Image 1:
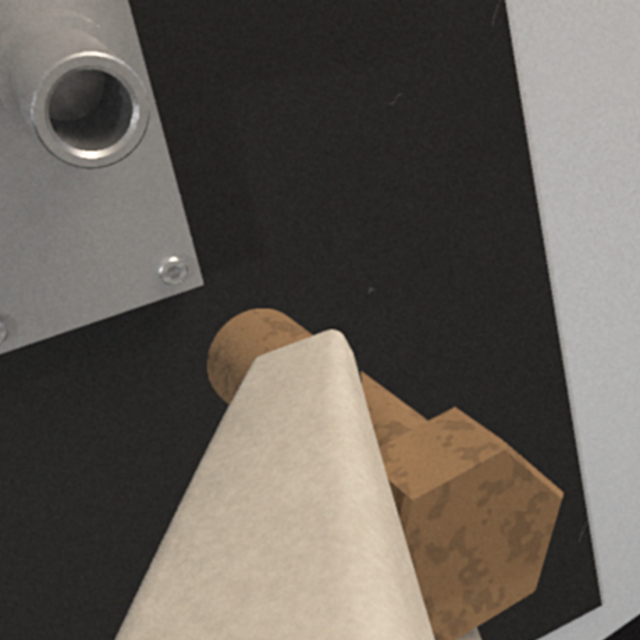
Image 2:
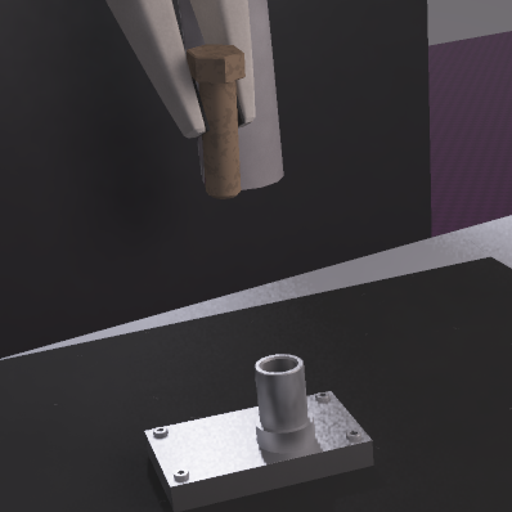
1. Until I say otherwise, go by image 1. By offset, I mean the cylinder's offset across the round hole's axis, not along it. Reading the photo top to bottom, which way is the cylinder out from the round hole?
Toward the bottom
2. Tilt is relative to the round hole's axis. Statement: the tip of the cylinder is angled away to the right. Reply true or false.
false
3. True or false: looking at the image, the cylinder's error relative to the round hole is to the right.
True
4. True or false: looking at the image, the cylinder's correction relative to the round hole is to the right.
False
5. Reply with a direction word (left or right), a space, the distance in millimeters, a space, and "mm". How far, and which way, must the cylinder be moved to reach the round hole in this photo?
left 3.3 mm
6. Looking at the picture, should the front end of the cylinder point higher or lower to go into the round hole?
higher
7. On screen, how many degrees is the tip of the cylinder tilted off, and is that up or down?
3°, down
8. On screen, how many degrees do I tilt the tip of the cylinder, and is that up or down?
3°, up
